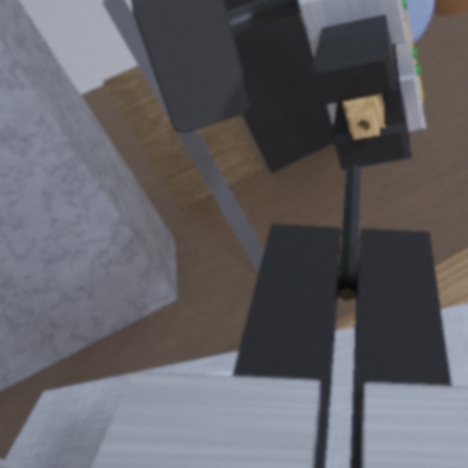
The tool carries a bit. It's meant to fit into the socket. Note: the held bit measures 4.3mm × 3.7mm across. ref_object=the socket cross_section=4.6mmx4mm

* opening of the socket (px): [363, 126]
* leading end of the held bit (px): [353, 170]
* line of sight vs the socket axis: 29 degrees
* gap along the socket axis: 0.0251 m
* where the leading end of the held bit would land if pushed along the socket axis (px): [356, 123]
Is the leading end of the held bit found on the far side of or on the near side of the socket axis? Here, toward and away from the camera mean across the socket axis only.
near side
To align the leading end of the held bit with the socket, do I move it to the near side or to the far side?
far side
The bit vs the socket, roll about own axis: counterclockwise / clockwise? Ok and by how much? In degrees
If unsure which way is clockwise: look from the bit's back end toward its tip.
Hard to tell from this view: probably between 43 degrees clockwise and 13 degrees clockwise. I'd look again from closer, or from another side.
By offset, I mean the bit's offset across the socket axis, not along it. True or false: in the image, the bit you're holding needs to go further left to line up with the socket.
False
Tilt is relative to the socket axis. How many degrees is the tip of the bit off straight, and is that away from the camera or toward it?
5°, toward the camera
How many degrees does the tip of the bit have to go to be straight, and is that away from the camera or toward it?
5°, away from the camera
